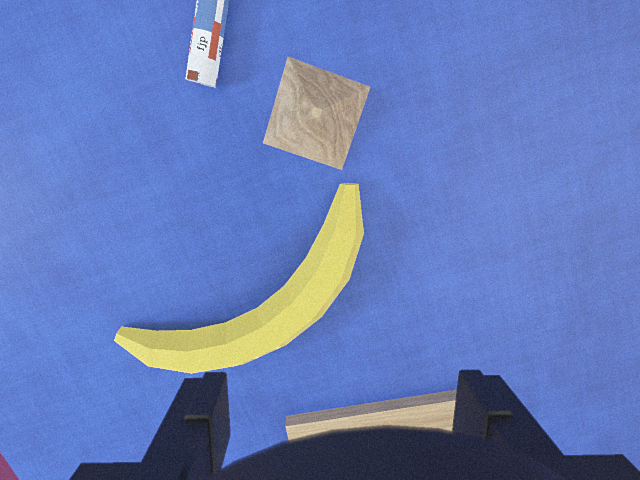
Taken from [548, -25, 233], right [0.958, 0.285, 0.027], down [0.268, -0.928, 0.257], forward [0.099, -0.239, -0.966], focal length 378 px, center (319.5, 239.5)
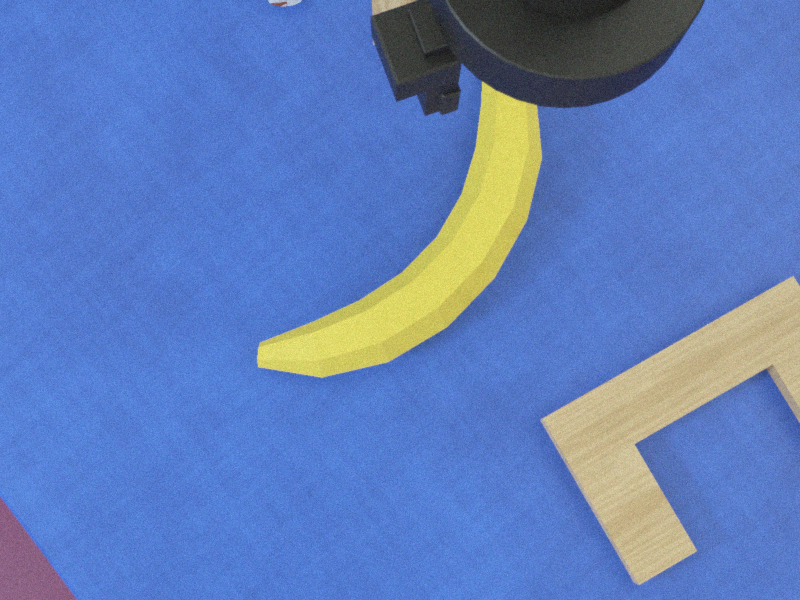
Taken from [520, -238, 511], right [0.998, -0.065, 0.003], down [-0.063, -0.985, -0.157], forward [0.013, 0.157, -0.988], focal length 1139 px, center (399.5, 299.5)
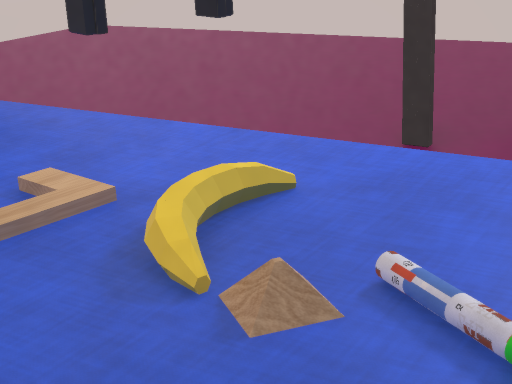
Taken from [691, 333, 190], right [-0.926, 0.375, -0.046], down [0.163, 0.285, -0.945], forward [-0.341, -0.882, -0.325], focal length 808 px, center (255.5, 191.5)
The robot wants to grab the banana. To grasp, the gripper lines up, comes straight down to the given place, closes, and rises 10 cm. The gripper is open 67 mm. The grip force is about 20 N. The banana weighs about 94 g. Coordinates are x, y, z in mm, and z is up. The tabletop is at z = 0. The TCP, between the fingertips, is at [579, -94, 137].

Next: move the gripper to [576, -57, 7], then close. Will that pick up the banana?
Yes.

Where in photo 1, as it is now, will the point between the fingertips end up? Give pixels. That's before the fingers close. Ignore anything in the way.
[338, 205]
